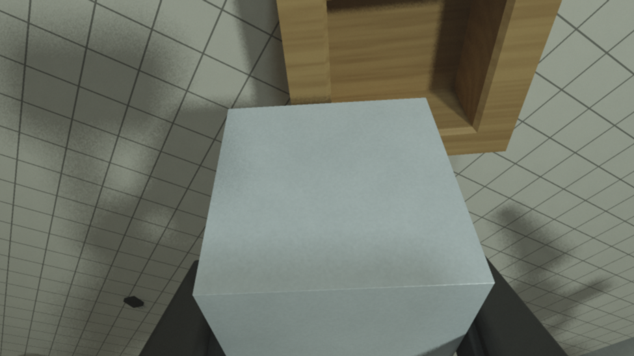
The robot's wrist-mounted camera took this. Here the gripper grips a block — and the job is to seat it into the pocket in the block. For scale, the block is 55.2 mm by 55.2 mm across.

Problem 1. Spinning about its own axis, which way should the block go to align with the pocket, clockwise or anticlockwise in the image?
It should go anticlockwise.
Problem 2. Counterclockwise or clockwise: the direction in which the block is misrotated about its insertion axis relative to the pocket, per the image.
clockwise
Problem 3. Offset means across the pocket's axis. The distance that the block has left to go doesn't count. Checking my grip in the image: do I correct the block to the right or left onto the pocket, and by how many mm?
Right, 34.7 mm
